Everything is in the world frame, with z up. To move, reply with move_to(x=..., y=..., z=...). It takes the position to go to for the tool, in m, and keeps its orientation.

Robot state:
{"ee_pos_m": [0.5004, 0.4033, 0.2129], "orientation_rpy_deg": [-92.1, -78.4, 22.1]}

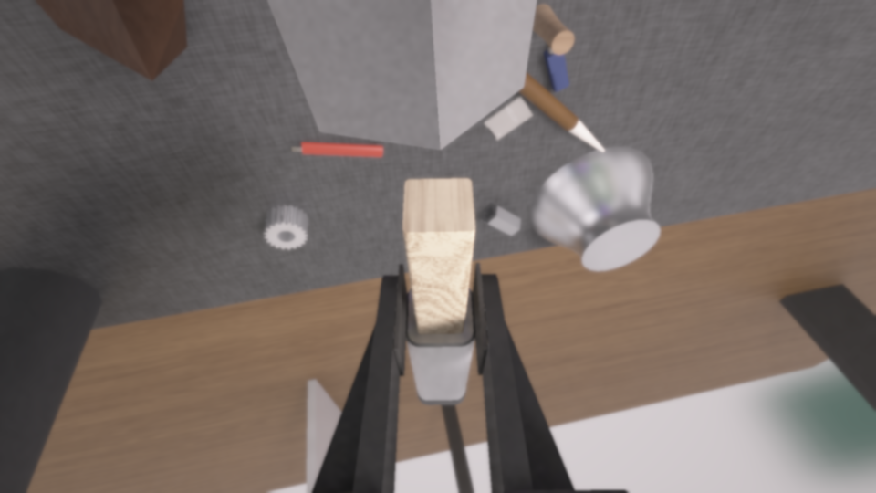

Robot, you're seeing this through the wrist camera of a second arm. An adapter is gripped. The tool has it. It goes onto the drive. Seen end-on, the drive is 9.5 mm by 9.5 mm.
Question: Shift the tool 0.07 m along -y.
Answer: move_to(x=0.5004, y=0.3333, z=0.2129)
